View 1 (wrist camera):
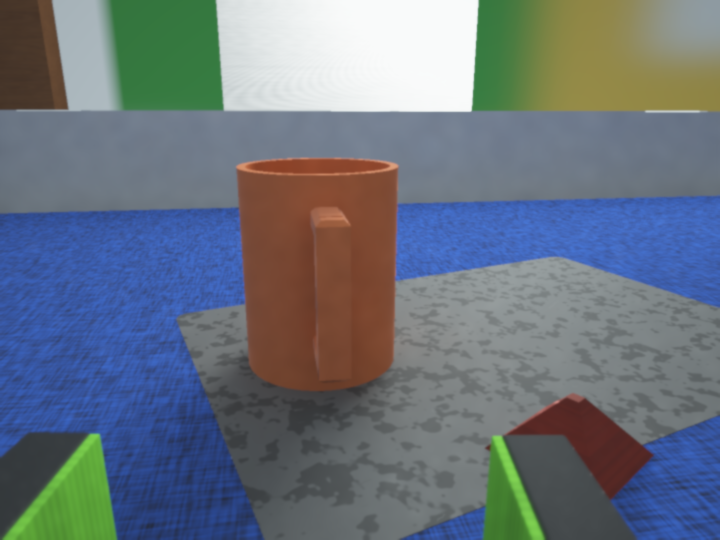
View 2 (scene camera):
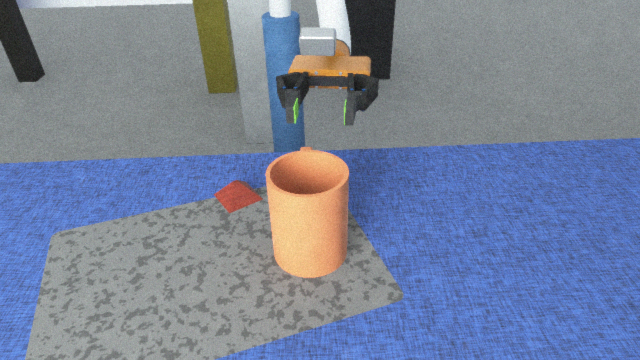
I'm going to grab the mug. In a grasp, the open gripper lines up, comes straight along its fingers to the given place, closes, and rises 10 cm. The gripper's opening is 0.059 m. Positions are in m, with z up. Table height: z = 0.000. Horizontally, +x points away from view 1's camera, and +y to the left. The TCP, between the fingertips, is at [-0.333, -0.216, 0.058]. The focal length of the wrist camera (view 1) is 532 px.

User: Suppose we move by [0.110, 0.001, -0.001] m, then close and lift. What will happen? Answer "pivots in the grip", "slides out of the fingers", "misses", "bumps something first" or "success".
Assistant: success
